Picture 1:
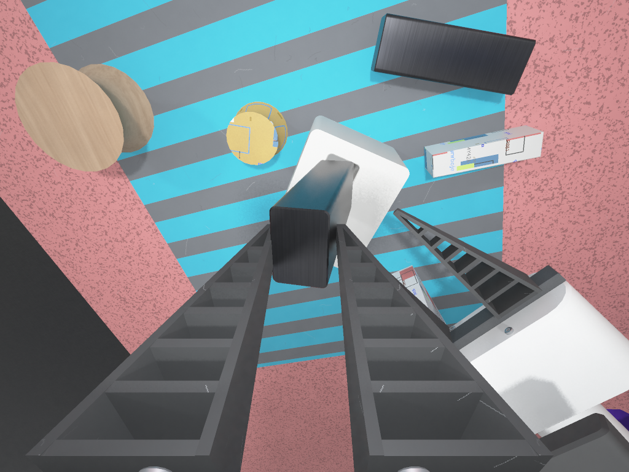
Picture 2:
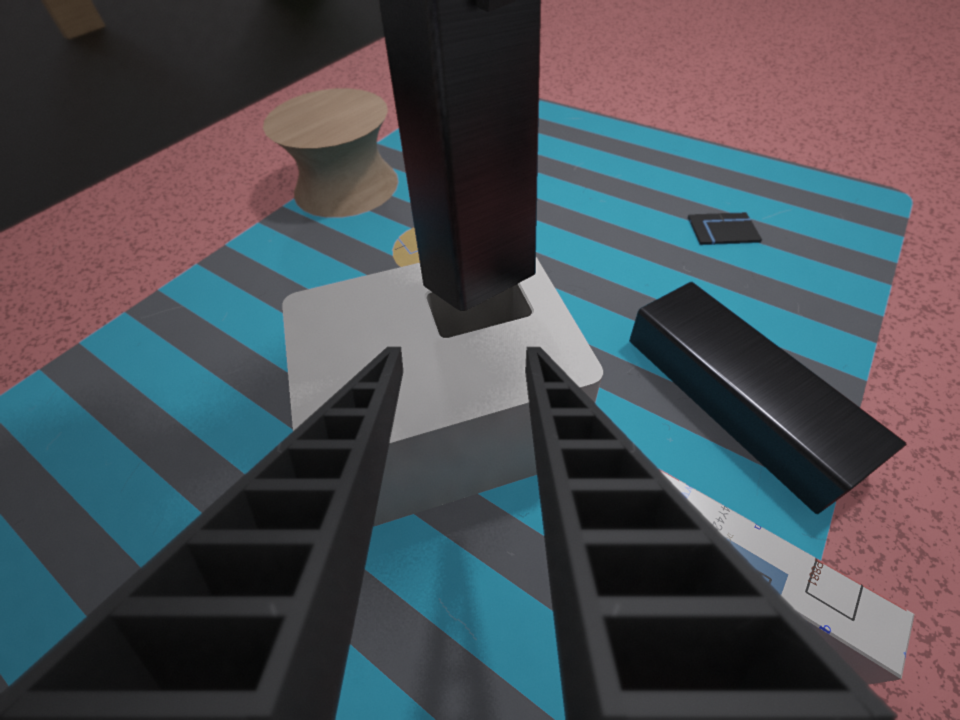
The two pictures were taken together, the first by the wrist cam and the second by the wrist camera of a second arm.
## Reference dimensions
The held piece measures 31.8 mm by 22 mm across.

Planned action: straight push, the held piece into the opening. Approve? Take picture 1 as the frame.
Not yet. Tilt the held piece's back end 8° right and 7° away from the camera, pivoting on its tip. Turn it 23° clockwise, as seen from its back end. Shift the held piece 0.11 cm away from the camera. Then push it straight in.
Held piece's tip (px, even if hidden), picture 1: [335, 185]
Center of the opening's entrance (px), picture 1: [335, 181]
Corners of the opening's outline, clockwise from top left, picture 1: [329, 153], [360, 166], [340, 207], [310, 195]
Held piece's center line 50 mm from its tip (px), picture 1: [321, 210]
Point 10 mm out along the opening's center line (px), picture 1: [335, 187]
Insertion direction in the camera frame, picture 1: [0.05, -0.50, 0.87]
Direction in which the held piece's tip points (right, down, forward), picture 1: [0.20, -0.39, 0.90]
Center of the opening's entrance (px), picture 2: [478, 302]
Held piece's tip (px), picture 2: [479, 279]
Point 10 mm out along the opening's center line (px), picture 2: [476, 281]
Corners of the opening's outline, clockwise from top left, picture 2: [424, 292], [511, 270], [534, 313], [440, 338]
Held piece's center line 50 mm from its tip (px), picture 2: [468, 112]
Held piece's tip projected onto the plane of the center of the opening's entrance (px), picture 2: [481, 301]
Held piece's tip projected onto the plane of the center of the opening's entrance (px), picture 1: [335, 179]
